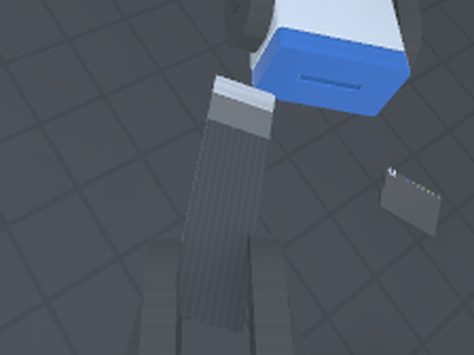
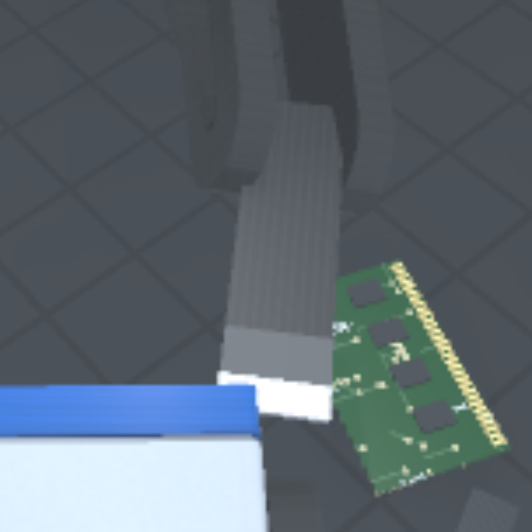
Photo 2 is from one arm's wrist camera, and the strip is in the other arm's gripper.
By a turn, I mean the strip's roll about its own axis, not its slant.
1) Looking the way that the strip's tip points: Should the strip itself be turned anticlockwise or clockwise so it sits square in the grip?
anticlockwise
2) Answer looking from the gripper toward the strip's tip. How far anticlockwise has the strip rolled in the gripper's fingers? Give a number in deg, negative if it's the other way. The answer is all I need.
-19
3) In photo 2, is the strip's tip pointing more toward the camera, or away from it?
toward
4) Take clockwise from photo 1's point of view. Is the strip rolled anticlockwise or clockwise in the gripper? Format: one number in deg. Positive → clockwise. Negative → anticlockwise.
19
